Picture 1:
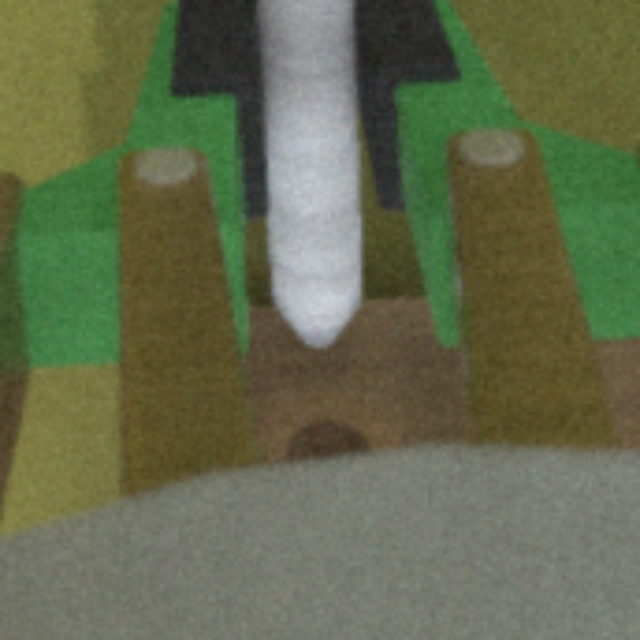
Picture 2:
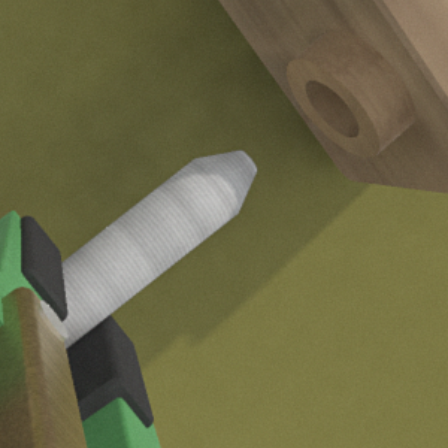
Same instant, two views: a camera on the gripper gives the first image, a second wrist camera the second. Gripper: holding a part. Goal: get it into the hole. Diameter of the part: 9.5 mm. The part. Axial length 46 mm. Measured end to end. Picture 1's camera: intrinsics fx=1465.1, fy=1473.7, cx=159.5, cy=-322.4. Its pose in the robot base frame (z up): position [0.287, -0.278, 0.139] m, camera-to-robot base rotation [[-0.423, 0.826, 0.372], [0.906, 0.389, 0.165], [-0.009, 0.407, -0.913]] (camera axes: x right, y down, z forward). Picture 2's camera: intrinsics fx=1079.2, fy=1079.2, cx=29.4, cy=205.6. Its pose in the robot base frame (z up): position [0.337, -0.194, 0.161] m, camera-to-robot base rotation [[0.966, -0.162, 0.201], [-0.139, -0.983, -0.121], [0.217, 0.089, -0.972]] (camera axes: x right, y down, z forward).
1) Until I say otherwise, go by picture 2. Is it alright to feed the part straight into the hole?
Not yet. Swing the part's tail end 2° down in the image and 3° towards the camera, pivoting on its tip. Shift the part 2.0 mm down in the image and 6.0 mm towards the camera. Then guide it straight in.
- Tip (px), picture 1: [318, 333]
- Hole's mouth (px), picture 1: [328, 460]
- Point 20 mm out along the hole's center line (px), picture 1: [319, 322]
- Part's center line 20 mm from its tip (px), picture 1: [312, 181]
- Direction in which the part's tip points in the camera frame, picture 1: [0.07, 0.93, 0.35]
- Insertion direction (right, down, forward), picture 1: [0.09, 0.91, 0.40]
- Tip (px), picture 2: [248, 160]
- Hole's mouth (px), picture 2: [331, 109]
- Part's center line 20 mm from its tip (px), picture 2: [133, 250]
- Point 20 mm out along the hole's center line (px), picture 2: [219, 205]
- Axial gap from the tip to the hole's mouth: 11.4 mm
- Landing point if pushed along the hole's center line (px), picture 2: [309, 108]
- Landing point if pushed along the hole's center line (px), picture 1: [323, 409]
